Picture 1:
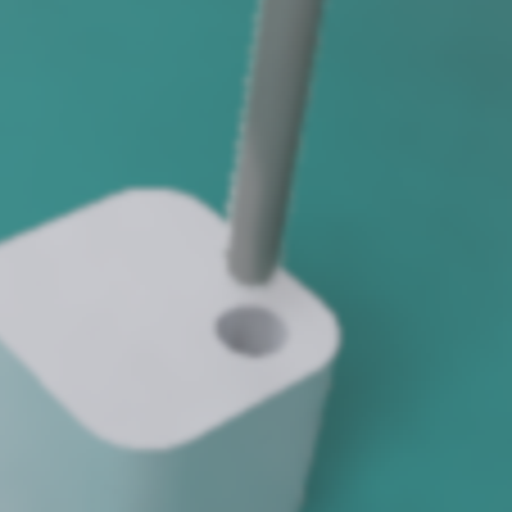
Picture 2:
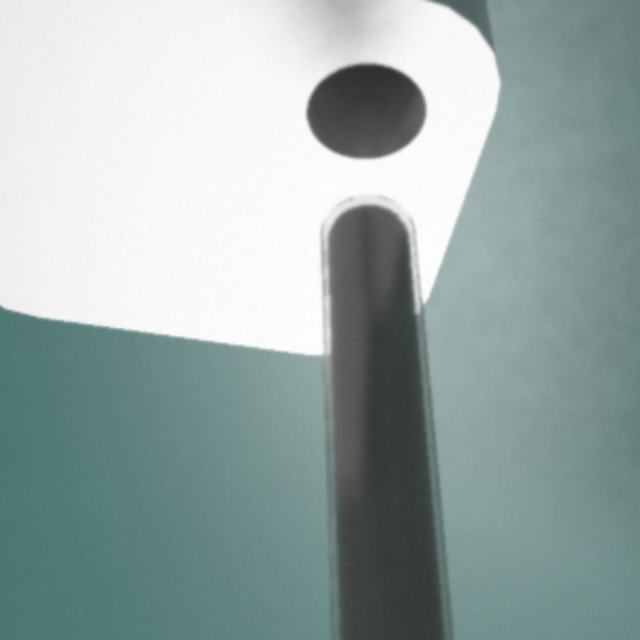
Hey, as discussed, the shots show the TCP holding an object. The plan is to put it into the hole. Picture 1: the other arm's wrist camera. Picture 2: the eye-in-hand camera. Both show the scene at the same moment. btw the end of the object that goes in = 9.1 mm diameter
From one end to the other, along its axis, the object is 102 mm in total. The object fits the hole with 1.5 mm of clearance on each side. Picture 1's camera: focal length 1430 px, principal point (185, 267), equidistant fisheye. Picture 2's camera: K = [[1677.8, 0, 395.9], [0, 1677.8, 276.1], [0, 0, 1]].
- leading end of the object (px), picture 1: (249, 275)
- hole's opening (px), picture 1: (251, 330)
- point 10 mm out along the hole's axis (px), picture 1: (259, 284)
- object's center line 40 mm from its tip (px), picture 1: (285, 53)
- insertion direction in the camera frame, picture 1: [-0.09, 0.75, 0.65]
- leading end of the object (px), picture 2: (367, 226)
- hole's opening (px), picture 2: (366, 112)
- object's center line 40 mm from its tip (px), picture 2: (388, 573)
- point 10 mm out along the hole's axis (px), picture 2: (370, 177)
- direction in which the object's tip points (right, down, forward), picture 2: [-0.05, -0.68, 0.73]
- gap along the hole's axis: 1.35 cm
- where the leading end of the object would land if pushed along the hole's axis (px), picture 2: (362, 136)
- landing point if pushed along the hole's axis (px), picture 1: (238, 339)
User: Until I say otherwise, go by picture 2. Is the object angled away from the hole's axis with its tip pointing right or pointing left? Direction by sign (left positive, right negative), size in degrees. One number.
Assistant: 0
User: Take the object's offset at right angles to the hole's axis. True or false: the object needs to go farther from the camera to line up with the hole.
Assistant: False
